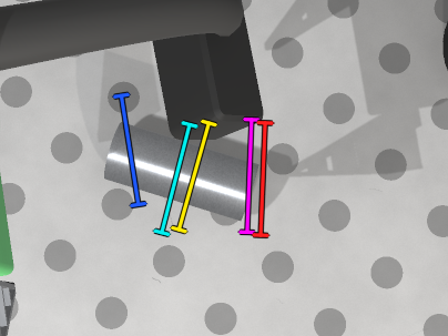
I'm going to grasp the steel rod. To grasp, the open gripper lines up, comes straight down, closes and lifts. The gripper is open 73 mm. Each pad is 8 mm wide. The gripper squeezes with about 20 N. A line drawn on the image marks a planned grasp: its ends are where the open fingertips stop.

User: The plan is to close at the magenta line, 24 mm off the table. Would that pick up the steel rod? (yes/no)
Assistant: no
